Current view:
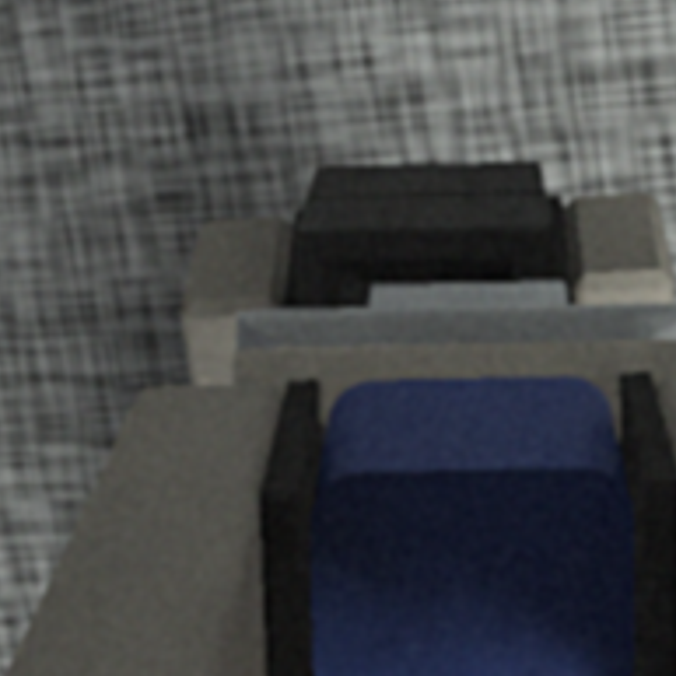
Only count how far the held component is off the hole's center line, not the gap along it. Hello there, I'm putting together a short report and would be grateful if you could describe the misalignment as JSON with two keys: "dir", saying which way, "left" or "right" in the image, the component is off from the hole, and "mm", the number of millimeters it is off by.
{"dir": "right", "mm": 3.6}
